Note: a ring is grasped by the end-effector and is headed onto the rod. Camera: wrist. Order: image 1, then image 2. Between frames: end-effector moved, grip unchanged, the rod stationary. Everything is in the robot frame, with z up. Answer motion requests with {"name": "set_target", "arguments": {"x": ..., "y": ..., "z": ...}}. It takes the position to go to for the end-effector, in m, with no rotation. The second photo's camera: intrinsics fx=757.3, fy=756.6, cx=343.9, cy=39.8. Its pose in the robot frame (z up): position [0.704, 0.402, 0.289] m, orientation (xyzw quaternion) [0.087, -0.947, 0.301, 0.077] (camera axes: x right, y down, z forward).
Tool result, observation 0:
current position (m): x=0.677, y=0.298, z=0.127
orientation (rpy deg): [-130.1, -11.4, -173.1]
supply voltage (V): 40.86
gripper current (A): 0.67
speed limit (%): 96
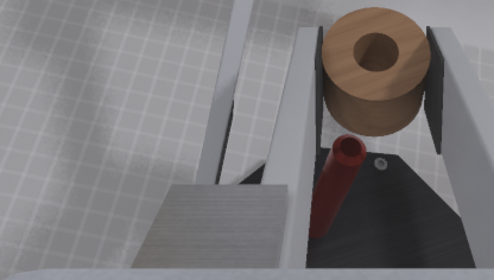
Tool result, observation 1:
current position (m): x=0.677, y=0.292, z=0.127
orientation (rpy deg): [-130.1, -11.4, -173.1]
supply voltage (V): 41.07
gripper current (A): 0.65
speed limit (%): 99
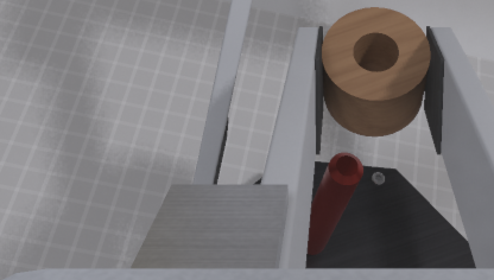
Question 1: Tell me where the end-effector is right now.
x=0.677, y=0.292, z=0.127
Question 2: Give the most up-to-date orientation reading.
[-130.1, -11.4, -173.1]
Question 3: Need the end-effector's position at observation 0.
x=0.677, y=0.298, z=0.127
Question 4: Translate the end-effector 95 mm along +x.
{"name": "set_target", "arguments": {"x": 0.772, "y": 0.292, "z": 0.127}}
